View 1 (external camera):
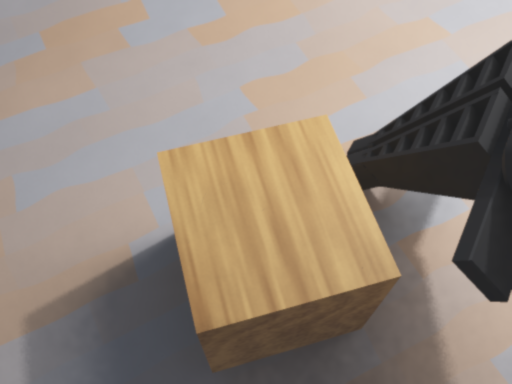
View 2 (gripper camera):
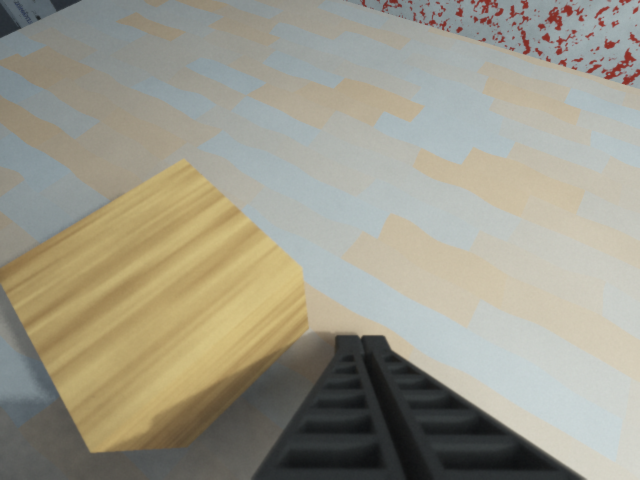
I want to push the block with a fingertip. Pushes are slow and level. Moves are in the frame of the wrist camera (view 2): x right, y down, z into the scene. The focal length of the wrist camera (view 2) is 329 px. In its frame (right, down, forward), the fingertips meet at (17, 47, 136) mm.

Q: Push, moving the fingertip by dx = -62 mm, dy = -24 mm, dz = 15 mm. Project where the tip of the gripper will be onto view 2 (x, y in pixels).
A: (221, 290)

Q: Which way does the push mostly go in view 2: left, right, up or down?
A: left

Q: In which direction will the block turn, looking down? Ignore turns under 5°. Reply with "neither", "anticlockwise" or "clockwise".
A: anticlockwise
